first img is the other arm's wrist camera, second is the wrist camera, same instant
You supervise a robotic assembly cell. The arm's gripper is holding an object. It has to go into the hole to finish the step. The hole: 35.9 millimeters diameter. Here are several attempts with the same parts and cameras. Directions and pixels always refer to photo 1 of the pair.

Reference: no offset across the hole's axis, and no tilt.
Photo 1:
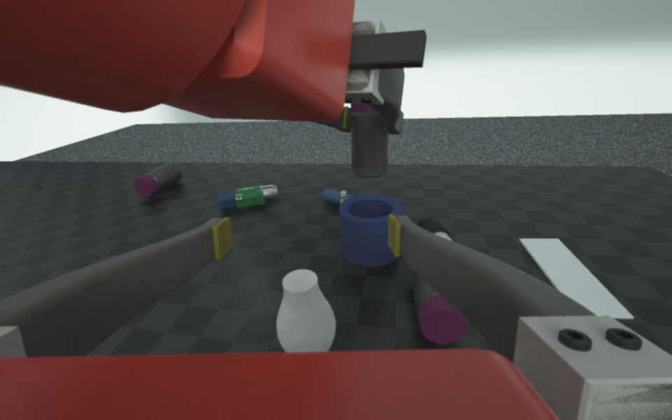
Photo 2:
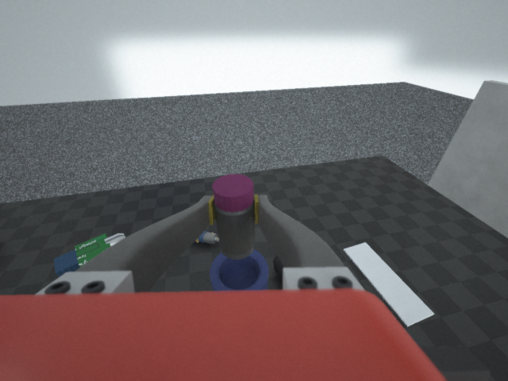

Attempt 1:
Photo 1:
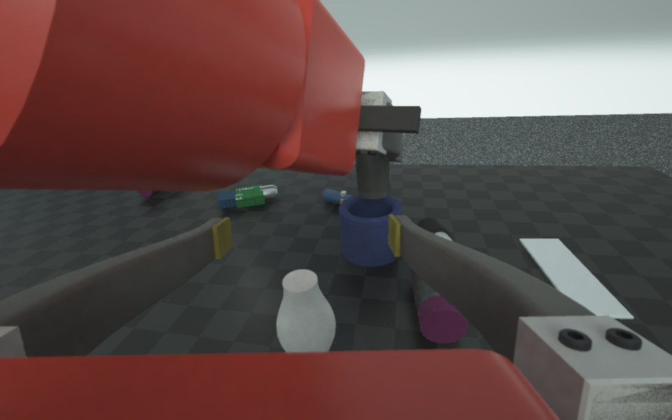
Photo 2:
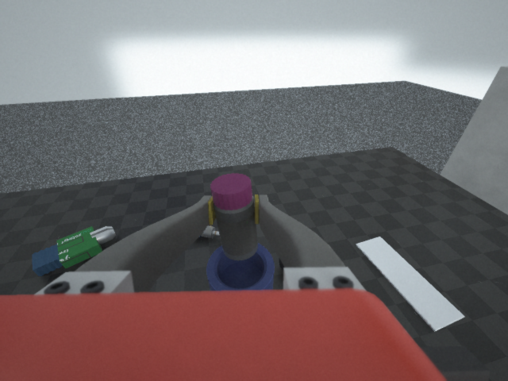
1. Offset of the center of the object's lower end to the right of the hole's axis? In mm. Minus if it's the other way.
4
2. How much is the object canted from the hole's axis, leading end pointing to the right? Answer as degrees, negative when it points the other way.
3
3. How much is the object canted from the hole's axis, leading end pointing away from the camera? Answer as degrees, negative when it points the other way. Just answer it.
-4
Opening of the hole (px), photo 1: (370, 206)
